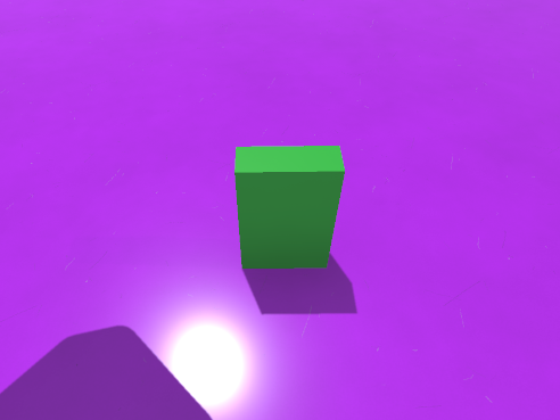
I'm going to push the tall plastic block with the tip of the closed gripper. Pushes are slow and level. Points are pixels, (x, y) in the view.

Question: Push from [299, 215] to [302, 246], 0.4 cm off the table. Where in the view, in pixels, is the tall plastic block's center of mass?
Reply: [285, 213]

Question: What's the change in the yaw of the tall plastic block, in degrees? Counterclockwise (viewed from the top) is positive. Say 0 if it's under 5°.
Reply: -23
